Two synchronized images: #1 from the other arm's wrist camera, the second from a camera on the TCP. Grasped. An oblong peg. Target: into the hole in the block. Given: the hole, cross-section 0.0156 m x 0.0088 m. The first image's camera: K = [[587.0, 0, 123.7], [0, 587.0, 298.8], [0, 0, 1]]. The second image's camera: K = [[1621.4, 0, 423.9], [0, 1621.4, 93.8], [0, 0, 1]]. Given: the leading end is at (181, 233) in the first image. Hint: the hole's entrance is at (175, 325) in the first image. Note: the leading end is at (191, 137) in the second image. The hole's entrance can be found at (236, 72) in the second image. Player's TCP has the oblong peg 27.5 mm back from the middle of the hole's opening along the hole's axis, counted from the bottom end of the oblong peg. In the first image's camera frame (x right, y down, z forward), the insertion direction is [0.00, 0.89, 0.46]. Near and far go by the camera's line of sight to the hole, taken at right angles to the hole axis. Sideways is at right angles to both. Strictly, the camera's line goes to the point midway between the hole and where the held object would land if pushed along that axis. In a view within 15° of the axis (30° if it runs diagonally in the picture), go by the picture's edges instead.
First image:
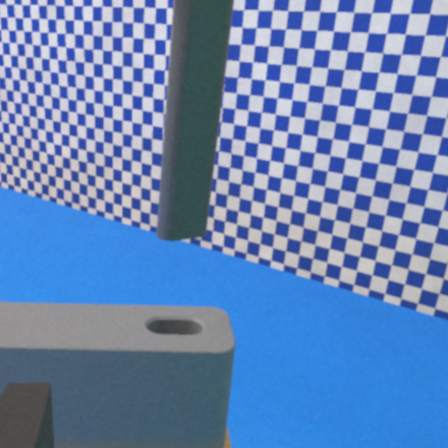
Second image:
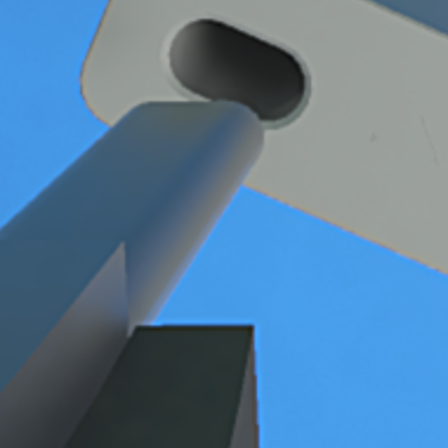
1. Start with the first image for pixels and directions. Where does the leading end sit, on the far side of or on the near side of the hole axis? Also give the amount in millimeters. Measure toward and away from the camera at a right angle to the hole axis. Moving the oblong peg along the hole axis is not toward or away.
near side, 0.5 mm

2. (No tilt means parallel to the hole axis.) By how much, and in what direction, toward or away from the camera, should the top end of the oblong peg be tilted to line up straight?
2° away from the camera

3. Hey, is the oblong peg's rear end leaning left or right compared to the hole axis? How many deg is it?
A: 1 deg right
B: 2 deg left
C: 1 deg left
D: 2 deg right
D

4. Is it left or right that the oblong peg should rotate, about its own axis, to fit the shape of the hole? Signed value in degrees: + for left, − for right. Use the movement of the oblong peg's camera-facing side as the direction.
+25

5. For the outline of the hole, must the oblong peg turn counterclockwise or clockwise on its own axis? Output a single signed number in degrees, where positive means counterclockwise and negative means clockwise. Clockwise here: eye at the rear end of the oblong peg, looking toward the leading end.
-25

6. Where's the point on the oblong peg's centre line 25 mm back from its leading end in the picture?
(190, 136)

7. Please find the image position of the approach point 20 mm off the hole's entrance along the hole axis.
(178, 259)

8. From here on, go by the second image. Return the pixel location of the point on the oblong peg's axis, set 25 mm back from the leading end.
(129, 209)

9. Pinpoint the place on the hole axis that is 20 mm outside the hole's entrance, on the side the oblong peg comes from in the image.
(205, 122)

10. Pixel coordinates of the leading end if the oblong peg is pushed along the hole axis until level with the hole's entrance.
(235, 66)

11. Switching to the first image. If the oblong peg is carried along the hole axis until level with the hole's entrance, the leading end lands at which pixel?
(176, 326)
